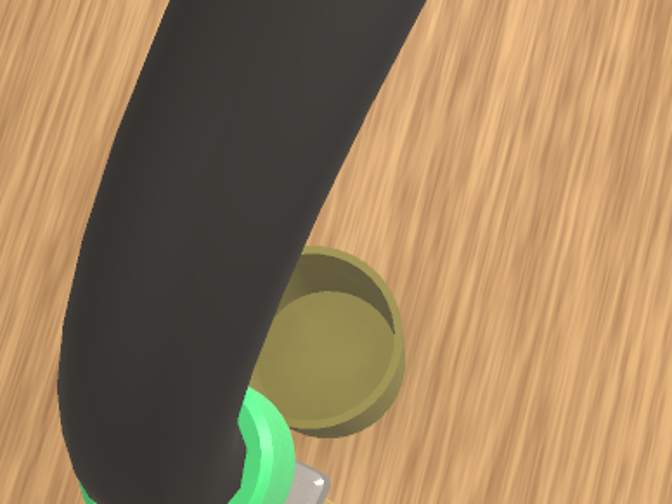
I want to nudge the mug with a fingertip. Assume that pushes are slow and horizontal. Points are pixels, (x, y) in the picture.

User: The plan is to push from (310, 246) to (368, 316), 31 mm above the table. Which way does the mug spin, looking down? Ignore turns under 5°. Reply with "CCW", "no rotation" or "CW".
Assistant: CW
